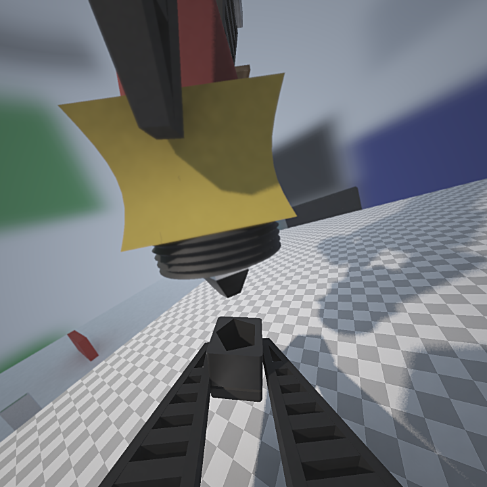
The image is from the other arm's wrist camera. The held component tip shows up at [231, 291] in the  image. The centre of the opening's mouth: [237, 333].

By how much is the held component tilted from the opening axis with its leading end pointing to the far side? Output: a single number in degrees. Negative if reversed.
2

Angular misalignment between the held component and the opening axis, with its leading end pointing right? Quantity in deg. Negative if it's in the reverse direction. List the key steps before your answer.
Leading end at [231, 291]
50 mm back along its center line: [194, 133]
If it were straight, that would be at [223, 133]
The difference has a component of 28.5 px left
At about 3.63 px/mm, that's 28.5 / 3.63 = 7.9 mm
Its tail end leans asin(7.9 / 50) = 9° that way, so its leading end points right
Answer: 9

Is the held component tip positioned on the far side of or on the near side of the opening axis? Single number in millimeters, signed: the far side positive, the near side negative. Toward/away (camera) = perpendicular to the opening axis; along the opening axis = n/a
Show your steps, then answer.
Leading end at [231, 291], opening at [237, 333]
Gap along the axis ≈ 22.7 mm
Pushed straight in, it lands at [233, 342]
Its miss has a component of 8.8 px to the near side
Scale that way ≈ 1.95 px/mm
Offset = 8.8 / 1.95 = 4.5 mm
Answer: -4.5

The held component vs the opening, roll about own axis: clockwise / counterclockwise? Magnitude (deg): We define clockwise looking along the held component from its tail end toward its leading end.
12 deg counterclockwise

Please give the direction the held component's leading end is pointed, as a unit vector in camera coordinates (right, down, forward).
[0.18, 0.94, 0.29]

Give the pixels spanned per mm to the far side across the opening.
1.8

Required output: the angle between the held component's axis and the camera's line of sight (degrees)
59

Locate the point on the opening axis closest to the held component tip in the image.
[235, 284]
